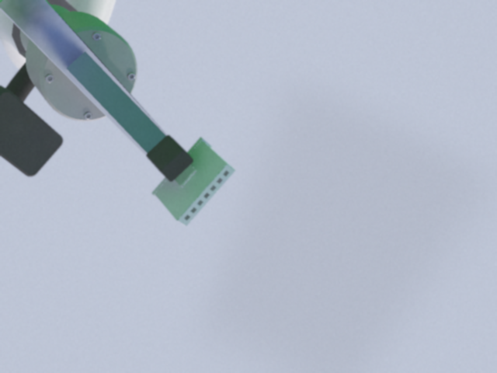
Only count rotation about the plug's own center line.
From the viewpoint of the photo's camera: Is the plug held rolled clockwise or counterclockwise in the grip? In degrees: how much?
8° counterclockwise
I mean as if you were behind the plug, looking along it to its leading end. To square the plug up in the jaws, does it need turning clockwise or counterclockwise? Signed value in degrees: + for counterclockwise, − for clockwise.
8
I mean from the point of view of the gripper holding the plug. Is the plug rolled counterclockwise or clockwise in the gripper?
Clockwise
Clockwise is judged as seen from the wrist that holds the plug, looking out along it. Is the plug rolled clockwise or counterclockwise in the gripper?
Clockwise
